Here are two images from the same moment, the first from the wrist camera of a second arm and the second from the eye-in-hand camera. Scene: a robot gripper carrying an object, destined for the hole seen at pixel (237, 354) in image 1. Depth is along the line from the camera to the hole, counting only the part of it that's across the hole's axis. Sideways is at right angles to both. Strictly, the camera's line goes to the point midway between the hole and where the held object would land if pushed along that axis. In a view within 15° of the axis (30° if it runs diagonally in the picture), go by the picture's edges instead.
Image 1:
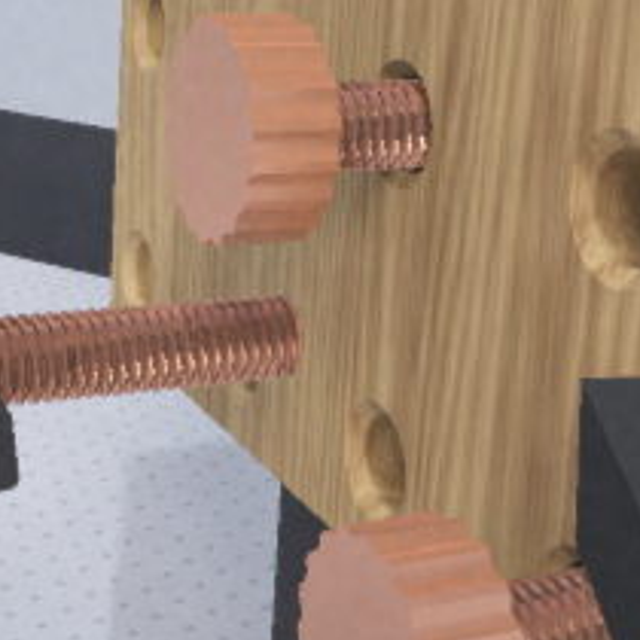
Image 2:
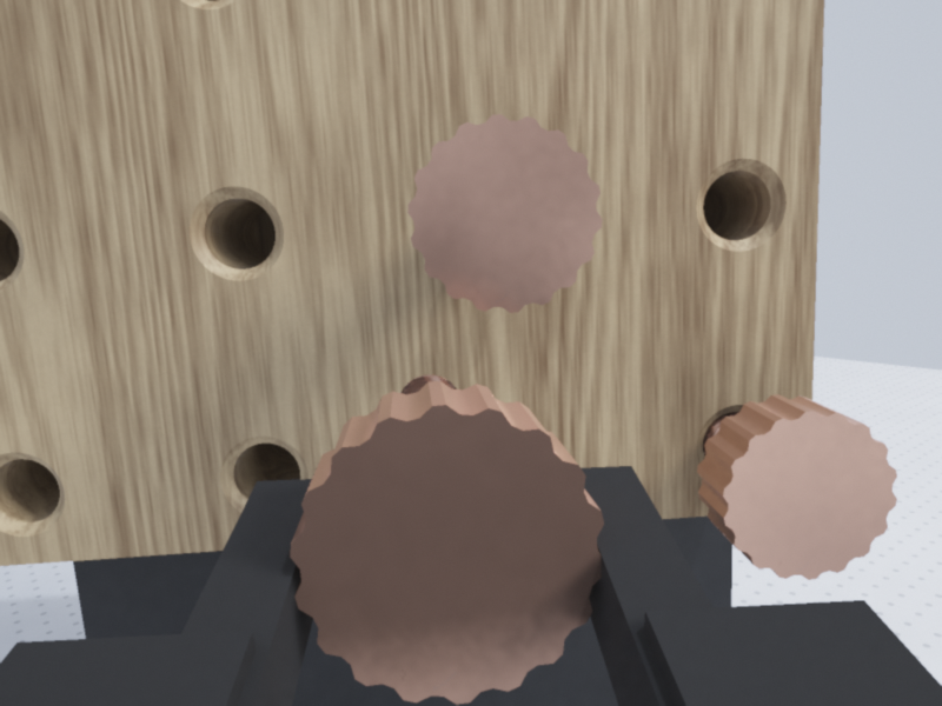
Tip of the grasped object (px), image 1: (285, 335)
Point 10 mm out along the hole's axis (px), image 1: (179, 359)
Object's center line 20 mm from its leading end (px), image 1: (155, 347)
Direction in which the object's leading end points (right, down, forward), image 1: [0.87, -0.01, 0.49]
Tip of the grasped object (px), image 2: (429, 405)
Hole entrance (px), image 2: (264, 478)
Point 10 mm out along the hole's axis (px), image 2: (250, 497)
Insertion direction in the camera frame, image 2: [-0.04, -0.17, 0.98]
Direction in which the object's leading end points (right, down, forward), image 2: [-0.09, -0.14, 0.99]
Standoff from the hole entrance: 8 mm
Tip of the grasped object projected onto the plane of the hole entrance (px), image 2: (430, 395)
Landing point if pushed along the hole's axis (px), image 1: (335, 331)
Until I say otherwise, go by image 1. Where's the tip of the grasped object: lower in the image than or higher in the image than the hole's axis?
Higher
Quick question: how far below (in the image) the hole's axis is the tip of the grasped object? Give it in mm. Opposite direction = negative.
-2
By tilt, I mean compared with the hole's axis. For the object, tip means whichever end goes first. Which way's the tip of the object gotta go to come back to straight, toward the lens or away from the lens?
Toward
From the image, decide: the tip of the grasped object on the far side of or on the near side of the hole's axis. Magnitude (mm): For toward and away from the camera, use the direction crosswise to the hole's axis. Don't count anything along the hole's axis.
36 mm to the near side
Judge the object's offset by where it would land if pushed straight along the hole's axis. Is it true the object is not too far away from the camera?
Yes
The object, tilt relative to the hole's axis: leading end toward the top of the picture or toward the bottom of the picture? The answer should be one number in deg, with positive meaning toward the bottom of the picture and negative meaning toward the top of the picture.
0
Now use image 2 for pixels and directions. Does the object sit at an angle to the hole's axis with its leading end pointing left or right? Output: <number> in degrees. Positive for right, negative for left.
-2
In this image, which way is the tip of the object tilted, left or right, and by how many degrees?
Left, 2 degrees
